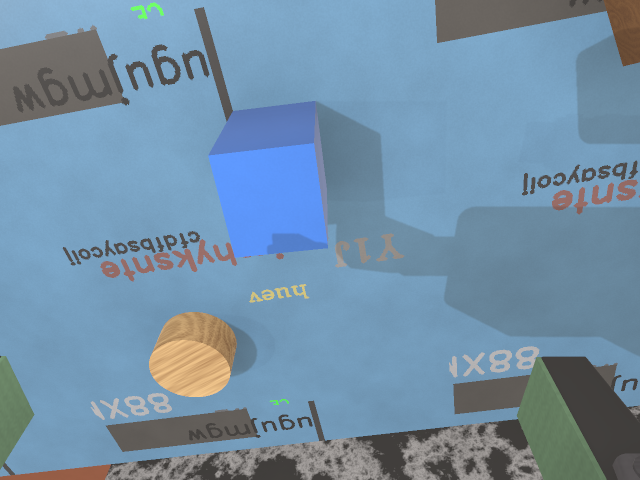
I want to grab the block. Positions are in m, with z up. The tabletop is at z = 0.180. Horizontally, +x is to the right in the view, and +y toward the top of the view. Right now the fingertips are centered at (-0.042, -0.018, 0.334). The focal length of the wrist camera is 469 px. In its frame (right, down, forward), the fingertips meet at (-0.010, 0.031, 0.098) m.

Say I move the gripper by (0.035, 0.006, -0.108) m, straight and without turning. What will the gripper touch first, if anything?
The block
